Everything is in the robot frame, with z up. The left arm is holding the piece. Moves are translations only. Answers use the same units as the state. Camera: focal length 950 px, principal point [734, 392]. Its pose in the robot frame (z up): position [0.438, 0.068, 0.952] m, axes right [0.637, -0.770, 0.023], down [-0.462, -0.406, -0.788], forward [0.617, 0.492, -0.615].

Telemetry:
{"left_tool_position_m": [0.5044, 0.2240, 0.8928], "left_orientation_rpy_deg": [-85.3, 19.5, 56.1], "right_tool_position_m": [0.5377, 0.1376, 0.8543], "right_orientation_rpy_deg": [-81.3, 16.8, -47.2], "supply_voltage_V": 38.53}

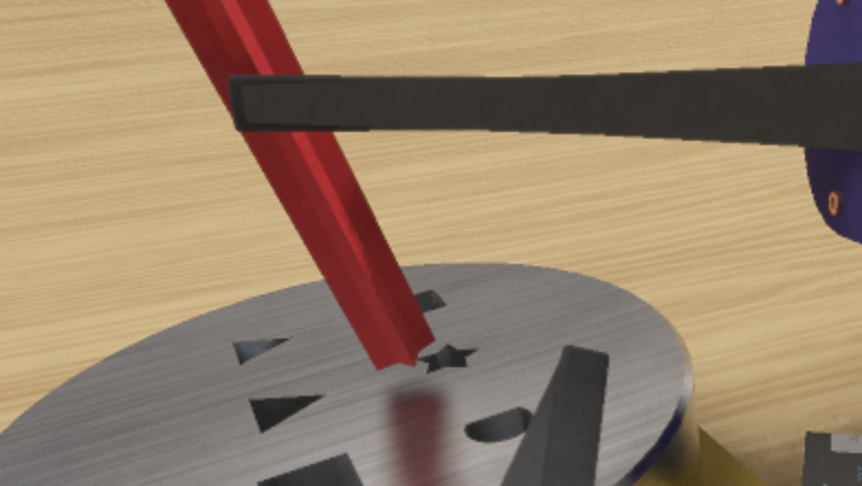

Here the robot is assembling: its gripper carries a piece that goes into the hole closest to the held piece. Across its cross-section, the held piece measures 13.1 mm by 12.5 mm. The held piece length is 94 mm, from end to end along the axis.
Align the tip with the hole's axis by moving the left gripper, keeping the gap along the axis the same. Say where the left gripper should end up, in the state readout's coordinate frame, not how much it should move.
[0.5127, 0.2221, 0.8927]
